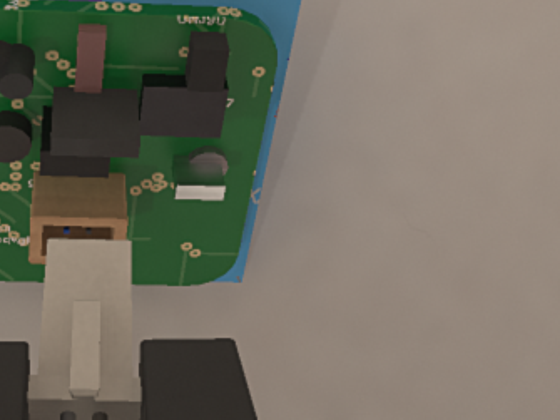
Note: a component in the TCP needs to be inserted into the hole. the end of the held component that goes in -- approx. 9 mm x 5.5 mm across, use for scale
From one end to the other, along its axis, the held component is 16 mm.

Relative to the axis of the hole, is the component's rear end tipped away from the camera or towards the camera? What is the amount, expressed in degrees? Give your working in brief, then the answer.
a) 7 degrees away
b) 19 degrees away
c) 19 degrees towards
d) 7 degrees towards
If it were straight, the component would be seen about 53° from end-on
It's seen about 60° from end-on
Its rear end leans 60 - 53 = 7° away from the camera, so its tip points towards the camera
Final answer: a
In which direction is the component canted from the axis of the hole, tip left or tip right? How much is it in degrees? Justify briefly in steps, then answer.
Tip at (89, 252)
10 mm back along its center line: (86, 349)
If it were straight, that would be at (90, 342)
The difference has a component of 3.6 px left
At about 10.03 px/mm, that's 3.6 / 10.03 = 0.4 mm
Its rear end leans asin(0.4 / 10) = 2° that way, so its tip points right
Final answer: 2 degrees right
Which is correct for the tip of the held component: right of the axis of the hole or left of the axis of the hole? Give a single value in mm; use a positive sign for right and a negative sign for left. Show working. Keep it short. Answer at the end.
Tip at (89, 252), hole at (77, 241)
Gap along the axis ≈ 13.9 mm
Pushed straight in, it lands at (88, 151)
Its miss has a component of 10.9 px right
Scale that way ≈ 7.76 px/mm
Offset = 10.9 / 7.76 = 1.4 mm
Final answer: 1.4
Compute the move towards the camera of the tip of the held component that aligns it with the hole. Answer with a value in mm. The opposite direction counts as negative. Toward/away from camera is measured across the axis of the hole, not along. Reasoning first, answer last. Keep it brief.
Tip at (89, 252), hole at (77, 241)
Gap along the axis ≈ 13.9 mm
Pushed straight in, it lands at (88, 151)
Its miss has a component of 89.7 px towards the camera
Scale that way ≈ 5.42 px/mm
Offset = 89.7 / 5.42 = 16.5 mm
Final answer: -16.5
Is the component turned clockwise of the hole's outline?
No.
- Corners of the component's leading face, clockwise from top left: (47, 236), (130, 238), (129, 267), (49, 265)
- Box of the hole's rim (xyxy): [41, 225, 114, 257]
